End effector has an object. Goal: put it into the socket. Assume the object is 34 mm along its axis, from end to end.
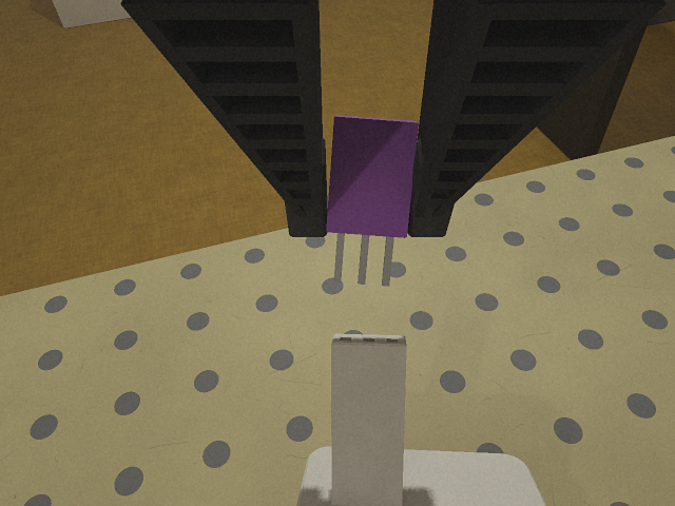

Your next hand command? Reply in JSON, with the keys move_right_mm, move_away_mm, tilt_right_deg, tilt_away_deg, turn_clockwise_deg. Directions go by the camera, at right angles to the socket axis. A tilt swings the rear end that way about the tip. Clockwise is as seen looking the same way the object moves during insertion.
{"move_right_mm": 1.8, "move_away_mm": 2.1, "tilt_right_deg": -4, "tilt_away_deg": 0, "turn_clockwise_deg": 4}
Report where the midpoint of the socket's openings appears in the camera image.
(369, 338)
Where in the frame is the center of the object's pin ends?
(361, 283)
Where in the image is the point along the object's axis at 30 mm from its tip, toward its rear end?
(373, 137)
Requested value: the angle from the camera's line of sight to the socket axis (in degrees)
69°
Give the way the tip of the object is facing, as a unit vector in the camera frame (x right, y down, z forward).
[-0.07, 0.98, 0.21]
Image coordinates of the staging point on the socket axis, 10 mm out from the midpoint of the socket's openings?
(369, 294)
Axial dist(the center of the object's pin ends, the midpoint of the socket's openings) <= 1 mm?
no
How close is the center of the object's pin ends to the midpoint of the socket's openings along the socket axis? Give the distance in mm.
13.0 mm
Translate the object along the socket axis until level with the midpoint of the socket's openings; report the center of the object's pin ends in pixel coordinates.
(360, 342)
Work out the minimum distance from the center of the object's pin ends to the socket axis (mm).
2.7 mm
